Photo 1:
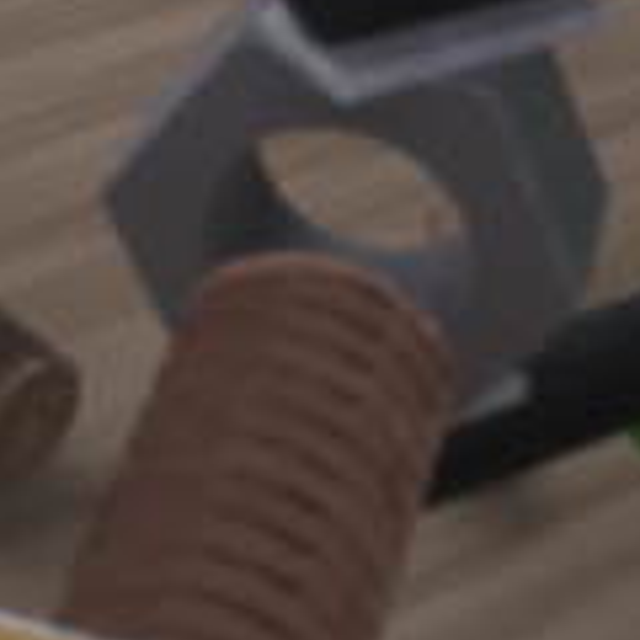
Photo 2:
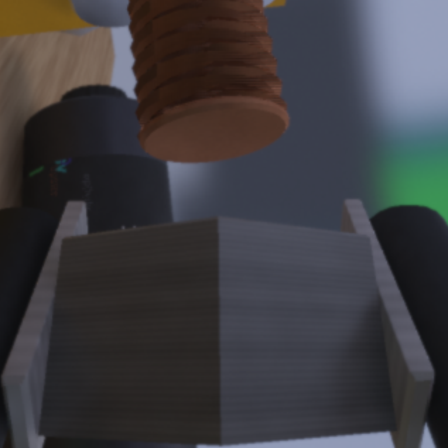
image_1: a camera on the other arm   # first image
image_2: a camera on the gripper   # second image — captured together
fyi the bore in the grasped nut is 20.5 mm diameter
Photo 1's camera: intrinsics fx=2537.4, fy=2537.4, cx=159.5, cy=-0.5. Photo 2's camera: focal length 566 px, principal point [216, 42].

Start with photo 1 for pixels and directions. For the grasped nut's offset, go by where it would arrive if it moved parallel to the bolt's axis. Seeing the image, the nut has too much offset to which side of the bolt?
The left
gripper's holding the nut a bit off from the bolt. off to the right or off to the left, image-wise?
to the left
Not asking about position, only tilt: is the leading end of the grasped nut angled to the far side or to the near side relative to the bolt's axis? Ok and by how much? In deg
7.7 degrees to the near side
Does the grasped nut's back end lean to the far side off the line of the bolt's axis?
Yes
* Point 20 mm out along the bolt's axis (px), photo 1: [382, 180]
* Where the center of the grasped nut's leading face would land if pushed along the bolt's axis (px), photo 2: [200, 145]
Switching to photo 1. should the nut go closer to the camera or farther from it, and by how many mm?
closer to the camera, 2.2 mm
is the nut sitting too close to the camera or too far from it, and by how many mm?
too far from the camera, 2.2 mm
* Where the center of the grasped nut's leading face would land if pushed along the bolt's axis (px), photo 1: [289, 370]
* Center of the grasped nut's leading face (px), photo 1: [334, 250]
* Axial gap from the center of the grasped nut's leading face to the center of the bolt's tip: 13.2 mm
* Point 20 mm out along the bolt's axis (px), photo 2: [241, 309]
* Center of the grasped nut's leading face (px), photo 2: [215, 251]
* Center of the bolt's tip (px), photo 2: [215, 138]
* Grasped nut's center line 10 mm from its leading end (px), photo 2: [216, 347]
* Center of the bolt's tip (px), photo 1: [317, 356]
